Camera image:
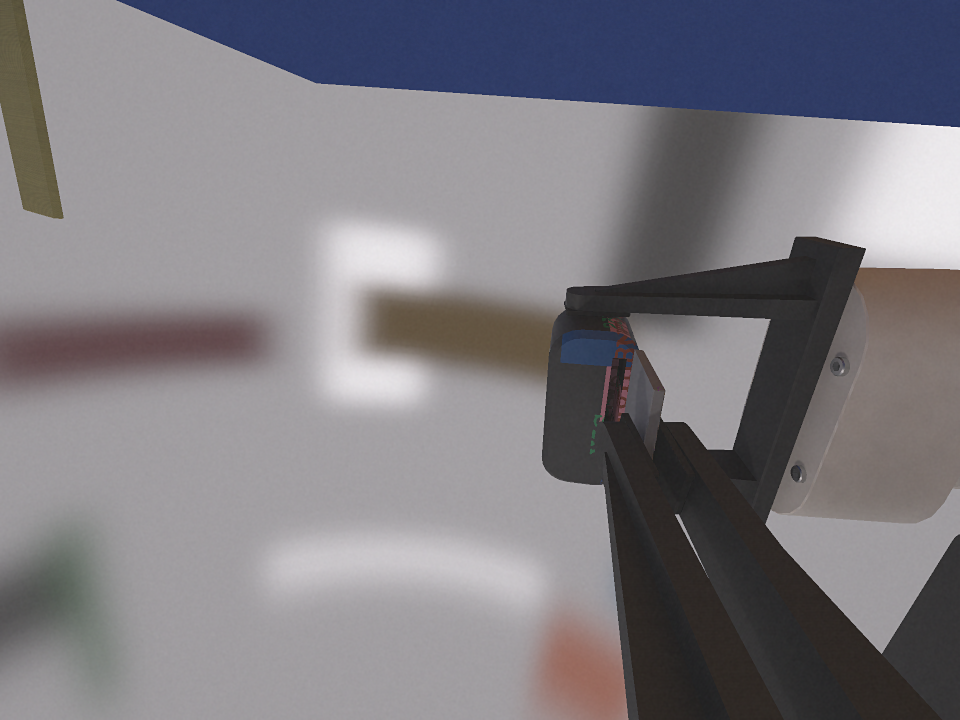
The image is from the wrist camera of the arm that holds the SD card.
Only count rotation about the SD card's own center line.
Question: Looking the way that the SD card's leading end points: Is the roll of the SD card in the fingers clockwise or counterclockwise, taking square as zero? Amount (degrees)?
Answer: Clockwise, 3°
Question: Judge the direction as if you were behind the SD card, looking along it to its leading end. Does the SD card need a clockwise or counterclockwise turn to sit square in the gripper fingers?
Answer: Counterclockwise
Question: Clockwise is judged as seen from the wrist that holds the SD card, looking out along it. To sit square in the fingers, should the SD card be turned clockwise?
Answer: No
